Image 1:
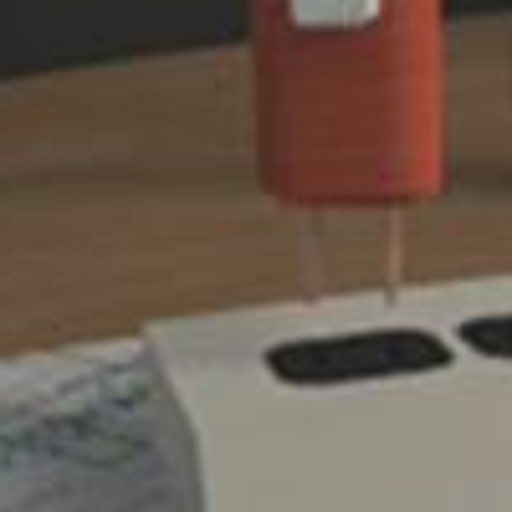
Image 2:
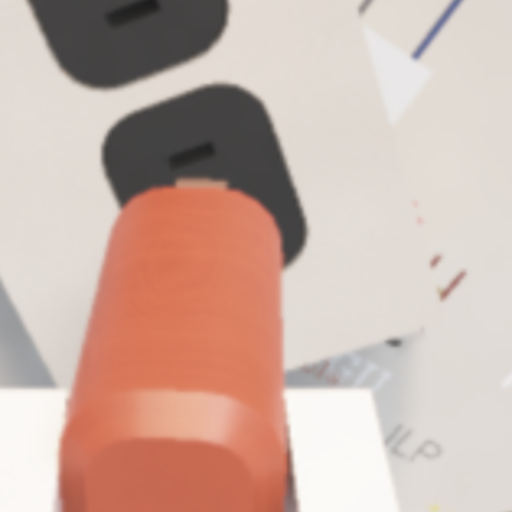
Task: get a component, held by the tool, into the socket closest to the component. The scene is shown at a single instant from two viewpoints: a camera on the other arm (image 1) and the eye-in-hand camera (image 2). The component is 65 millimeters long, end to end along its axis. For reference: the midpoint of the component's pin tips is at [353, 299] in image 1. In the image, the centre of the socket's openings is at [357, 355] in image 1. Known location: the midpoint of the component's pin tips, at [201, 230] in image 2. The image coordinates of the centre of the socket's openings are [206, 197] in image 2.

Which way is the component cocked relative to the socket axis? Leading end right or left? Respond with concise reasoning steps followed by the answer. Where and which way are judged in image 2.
Leading end at [201, 230]
50 mm back along its center line: [178, 447]
If it were straight, that would be at [197, 453]
The difference has a component of 19.0 px left
At about 10.14 px/mm, that's 19.0 / 10.14 = 1.9 mm
Its back end leans asin(1.9 / 50) = 2° that way, so its leading end points right
Answer: Right
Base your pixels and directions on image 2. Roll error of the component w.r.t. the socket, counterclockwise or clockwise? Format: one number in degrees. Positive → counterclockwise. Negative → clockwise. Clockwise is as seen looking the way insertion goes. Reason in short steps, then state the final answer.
Across its leading end, its midline runs from [177, 229] to [224, 230]
Matched to the socket, that would run from [178, 237] to [223, 222]
So it's rolled about 21° clockwise
Answer: -21
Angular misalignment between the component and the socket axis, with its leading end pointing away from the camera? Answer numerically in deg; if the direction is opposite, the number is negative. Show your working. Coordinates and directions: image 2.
If it were straight, the component would be seen about 26° from end-on
It's seen about 25° from end-on
Its back end leans 26 - 25 = 1° towards the camera, so its leading end points away from the camera
Answer: 1
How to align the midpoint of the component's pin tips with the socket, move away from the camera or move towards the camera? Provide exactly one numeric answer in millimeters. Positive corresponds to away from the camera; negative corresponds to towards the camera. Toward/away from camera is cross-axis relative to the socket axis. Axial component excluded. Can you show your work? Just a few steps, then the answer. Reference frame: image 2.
Image 2: leading end at [201, 230], socket at [206, 197]
Image 1: leading end at [353, 299], socket at [357, 355]
Let g be the gap along the axis, d the offset away from image 2's camera, and s the offset to the right in image 2
s ≈ -0.7 mm
In image 2 it looks 4.2 mm out along the axis: 0.41 g + 0.91 d = 4.2
In image 1 it looks 9.2 mm out along the axis: 0.94 g + 0.04 d - 0.33 s = 9.2
Solving: g = 9.5 mm, d = 0.3 mm
Answer: -0.3
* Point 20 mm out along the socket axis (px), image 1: [351, 238]
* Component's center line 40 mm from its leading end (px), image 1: [346, 55]
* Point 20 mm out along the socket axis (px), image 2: [205, 264]
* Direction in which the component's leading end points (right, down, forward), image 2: [0.06, -0.60, 0.80]
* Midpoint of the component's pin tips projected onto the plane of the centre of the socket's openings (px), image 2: [201, 199]
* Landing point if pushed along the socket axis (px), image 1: [356, 354]
